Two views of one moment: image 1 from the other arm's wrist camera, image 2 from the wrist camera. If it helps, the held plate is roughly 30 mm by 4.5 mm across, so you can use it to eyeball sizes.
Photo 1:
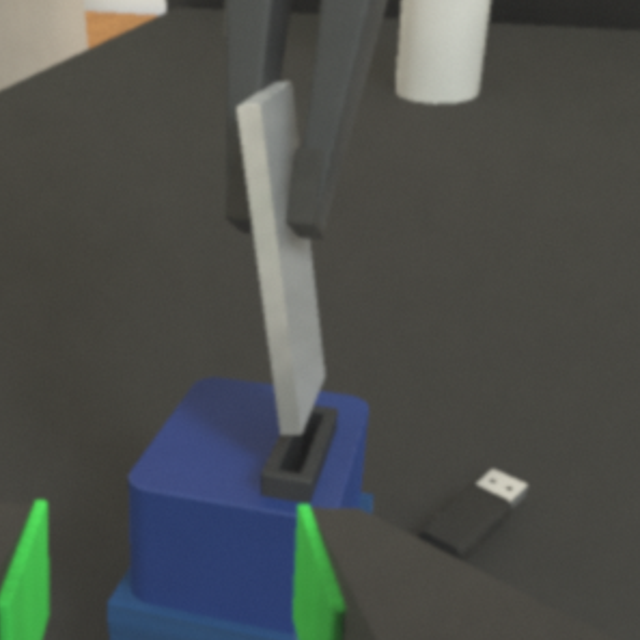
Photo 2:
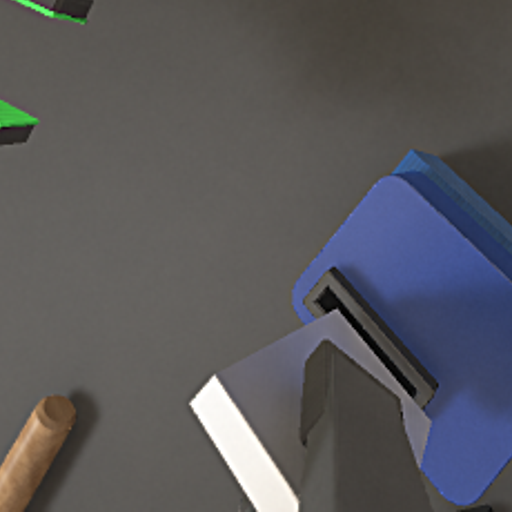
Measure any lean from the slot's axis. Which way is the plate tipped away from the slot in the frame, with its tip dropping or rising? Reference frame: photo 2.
dropping
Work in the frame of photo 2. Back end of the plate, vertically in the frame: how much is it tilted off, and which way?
8°, up
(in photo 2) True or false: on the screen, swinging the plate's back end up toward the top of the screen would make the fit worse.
True
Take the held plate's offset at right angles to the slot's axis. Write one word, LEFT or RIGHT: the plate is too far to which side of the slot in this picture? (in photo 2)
RIGHT
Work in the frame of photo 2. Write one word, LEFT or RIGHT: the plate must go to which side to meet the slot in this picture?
LEFT
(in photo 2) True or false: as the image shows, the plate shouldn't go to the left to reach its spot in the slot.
False
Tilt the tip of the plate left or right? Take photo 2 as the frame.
Right
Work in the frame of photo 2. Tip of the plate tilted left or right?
Left
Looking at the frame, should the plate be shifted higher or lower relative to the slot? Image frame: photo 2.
Higher
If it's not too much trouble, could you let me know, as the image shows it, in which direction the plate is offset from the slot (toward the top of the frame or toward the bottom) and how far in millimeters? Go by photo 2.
Toward the bottom of the frame, 2.7 mm
